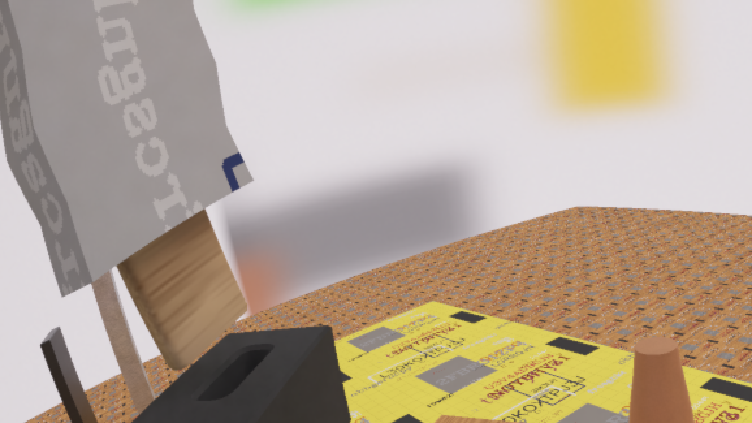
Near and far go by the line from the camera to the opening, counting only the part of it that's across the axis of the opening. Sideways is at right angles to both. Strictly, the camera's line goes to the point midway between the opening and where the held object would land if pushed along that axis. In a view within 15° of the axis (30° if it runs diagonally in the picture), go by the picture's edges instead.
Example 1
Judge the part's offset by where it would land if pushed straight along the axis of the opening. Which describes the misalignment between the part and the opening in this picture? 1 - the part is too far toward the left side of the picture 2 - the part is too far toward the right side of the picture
1
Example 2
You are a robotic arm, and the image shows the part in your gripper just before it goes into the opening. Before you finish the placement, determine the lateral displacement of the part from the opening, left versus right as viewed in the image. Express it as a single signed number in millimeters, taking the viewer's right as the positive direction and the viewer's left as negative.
-1.7 mm
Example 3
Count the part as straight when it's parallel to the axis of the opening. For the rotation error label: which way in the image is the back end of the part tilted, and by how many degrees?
Left, 15°
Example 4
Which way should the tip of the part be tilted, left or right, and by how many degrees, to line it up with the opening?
Left, 15 degrees
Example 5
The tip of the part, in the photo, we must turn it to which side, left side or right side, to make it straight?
left
